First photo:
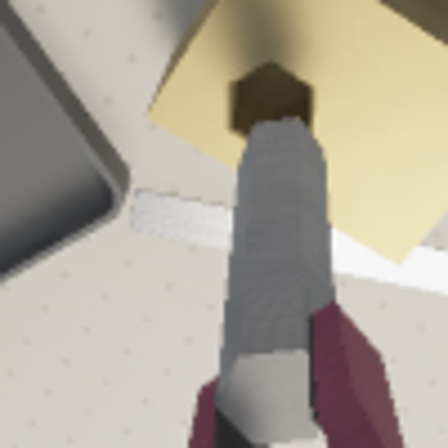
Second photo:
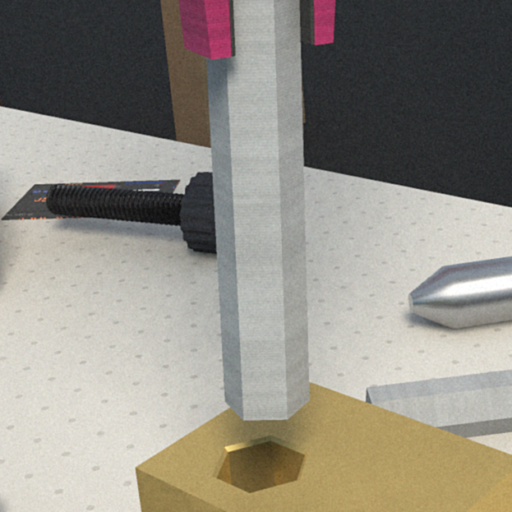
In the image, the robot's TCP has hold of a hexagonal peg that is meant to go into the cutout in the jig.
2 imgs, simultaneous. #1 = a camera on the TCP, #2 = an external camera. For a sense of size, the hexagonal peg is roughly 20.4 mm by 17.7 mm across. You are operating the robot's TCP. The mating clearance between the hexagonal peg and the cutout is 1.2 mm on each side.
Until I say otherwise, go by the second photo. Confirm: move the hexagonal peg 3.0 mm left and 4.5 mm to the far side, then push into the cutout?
Not yet. Swing the hexagonal peg's tail end 3° left, pivoting on its leading end. Twist it 20° counterclockwise, as seen from its tail end. Then make that move, and guide it straight in.
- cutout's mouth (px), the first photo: (270, 108)
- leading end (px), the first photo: (282, 155)
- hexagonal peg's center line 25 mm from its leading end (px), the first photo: (281, 200)
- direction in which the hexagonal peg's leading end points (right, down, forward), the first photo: [0.00, -0.53, 0.85]
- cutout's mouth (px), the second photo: (261, 462)
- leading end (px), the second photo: (267, 400)
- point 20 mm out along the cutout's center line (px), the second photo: (254, 392)
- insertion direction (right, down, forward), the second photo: [0.07, 0.94, 0.34]
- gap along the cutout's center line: 20.0 mm
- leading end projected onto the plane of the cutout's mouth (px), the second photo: (273, 471)
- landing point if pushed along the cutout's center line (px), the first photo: (286, 122)

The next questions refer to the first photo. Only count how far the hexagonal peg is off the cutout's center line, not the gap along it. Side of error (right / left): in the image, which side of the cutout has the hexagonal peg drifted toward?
Right

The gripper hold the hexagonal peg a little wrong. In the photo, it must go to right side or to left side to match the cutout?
Left side
